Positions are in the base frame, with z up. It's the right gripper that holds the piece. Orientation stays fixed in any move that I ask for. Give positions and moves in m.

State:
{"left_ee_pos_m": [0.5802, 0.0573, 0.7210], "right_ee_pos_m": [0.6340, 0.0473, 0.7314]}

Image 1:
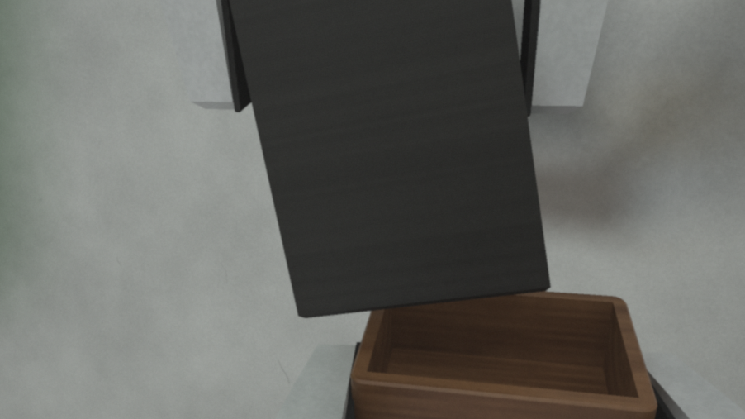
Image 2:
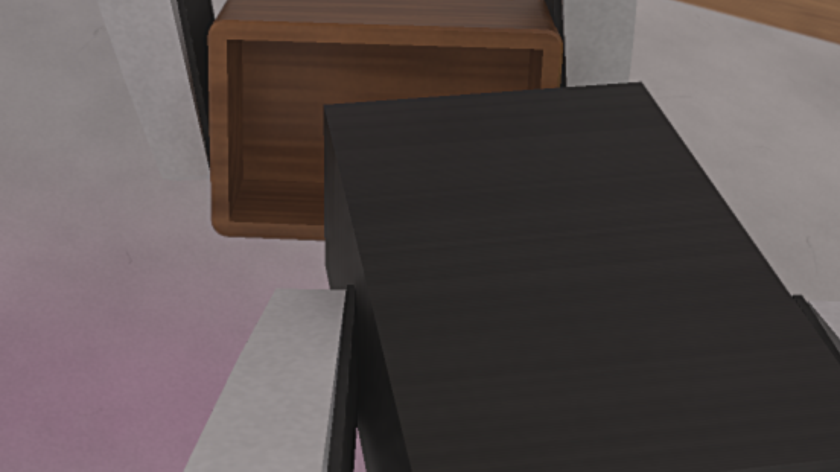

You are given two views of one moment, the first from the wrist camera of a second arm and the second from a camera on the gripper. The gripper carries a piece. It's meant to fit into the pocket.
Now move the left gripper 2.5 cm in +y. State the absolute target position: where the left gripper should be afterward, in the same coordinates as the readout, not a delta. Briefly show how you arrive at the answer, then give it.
Now at [0.5802, 0.0573, 0.7210]
Move by [0.0000, 0.0250, 0.0000]
x: 0.5802 + 0.0000 = 0.5802
y: 0.0573 + 0.0250 = 0.0823
z: 0.7210 + 0.0000 = 0.7210
Answer: [0.5802, 0.0823, 0.7210]
